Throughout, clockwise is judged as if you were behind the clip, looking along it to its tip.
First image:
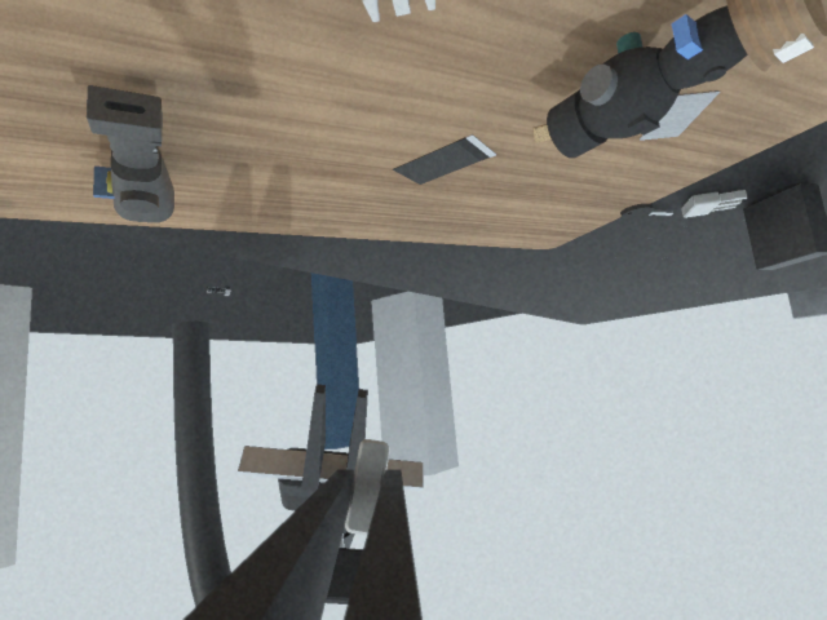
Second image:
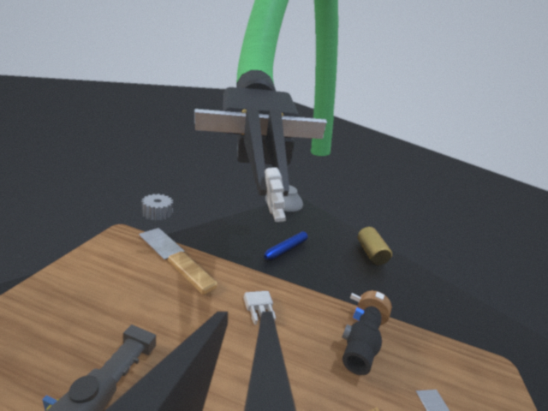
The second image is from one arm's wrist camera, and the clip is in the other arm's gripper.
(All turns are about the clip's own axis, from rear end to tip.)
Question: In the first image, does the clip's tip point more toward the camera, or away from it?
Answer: Away

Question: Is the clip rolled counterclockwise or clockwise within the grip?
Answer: Clockwise
